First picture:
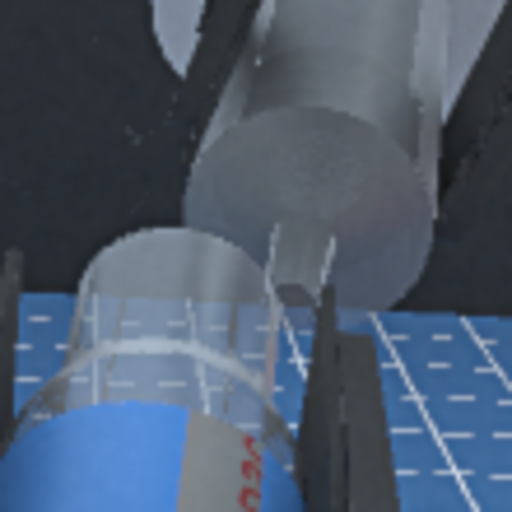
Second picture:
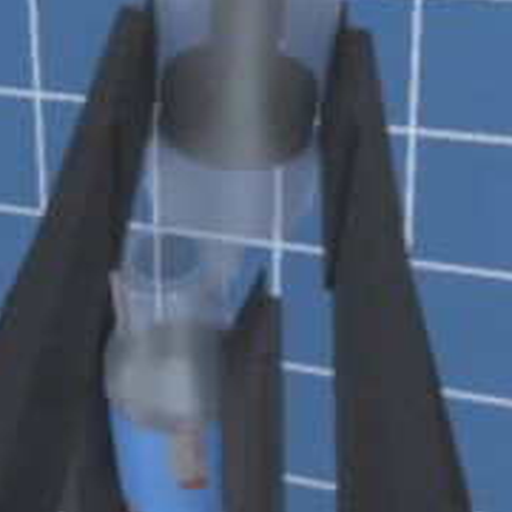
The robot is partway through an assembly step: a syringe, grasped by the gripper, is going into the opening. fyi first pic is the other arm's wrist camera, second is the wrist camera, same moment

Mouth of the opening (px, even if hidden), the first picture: [178, 309]
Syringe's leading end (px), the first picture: [290, 306]
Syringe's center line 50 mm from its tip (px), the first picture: [343, 51]
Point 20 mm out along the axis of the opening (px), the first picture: [200, 164]
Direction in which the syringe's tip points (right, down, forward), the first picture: [-0.11, 0.56, -0.82]
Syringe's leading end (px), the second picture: [222, 272]
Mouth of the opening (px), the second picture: [167, 256]
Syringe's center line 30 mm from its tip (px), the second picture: [241, 68]
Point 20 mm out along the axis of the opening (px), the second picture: [155, 134]
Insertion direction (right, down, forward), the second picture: [0.00, 0.80, 0.60]
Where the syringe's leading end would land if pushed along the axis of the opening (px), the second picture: [222, 275]
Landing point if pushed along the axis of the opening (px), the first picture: [289, 310]

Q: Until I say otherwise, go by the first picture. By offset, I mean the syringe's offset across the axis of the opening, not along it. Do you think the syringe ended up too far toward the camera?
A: Yes

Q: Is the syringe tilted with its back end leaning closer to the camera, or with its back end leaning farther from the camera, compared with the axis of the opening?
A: Farther

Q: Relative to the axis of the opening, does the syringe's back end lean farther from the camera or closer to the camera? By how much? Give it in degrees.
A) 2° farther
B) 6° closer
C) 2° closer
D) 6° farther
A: D

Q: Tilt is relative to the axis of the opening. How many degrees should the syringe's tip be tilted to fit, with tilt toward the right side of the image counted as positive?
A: 4°

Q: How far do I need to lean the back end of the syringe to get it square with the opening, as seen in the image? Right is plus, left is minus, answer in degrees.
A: -4°
